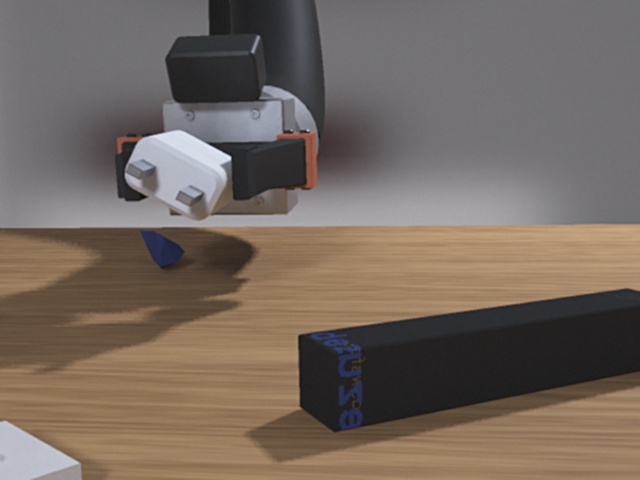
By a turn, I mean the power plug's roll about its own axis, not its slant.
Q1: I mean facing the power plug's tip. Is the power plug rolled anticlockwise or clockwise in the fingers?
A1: clockwise

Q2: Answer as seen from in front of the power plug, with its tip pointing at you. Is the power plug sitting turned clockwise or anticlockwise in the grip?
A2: clockwise

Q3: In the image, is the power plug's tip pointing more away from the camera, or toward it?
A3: toward
